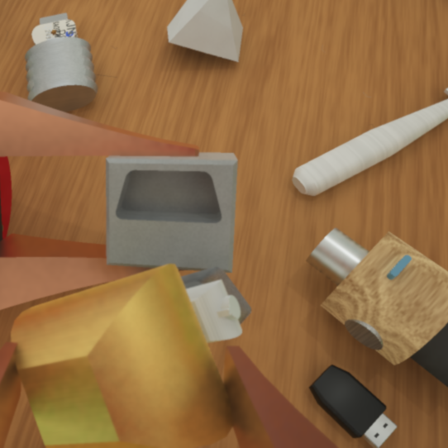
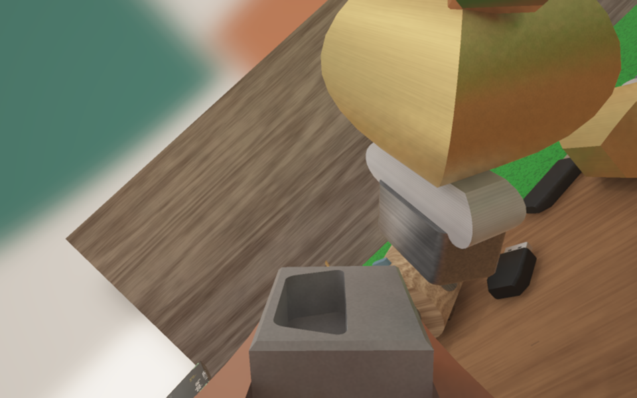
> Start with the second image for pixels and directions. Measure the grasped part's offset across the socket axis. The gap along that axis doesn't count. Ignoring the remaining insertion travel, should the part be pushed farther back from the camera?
No.
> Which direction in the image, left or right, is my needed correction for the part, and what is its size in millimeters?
Left, 30.8 mm
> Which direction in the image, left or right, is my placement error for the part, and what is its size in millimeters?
Right, 30.8 mm
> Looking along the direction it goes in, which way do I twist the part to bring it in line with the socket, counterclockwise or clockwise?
Twist it 26.0° clockwise.
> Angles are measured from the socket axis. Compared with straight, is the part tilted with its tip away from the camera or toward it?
It's tilted with its tip away from the camera.
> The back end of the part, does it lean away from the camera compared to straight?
No
